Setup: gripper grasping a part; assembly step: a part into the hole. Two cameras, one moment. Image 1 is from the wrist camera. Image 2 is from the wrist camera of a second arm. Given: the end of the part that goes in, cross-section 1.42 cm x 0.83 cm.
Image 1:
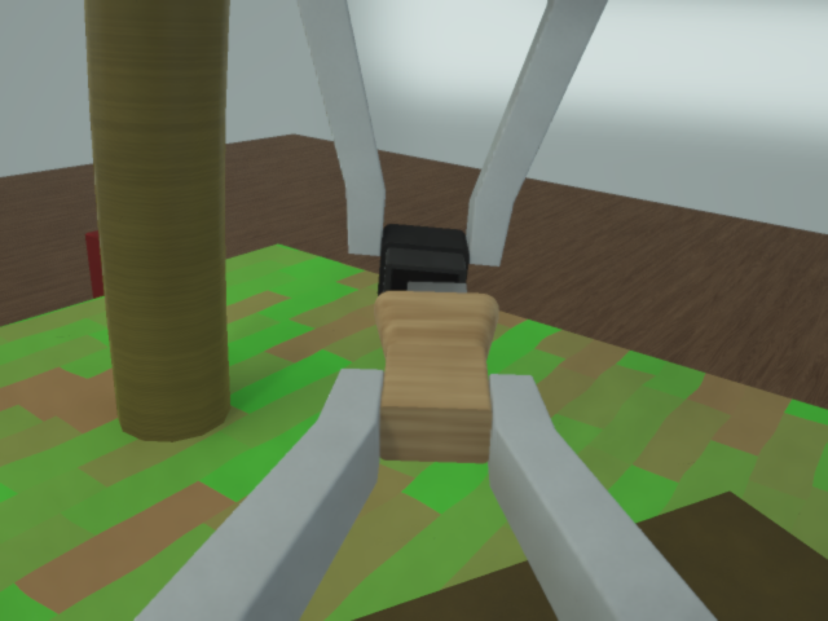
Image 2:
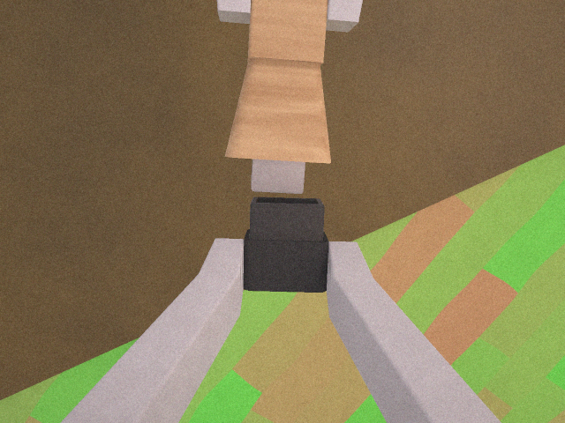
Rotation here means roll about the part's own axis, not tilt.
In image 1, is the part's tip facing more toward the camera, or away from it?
Away
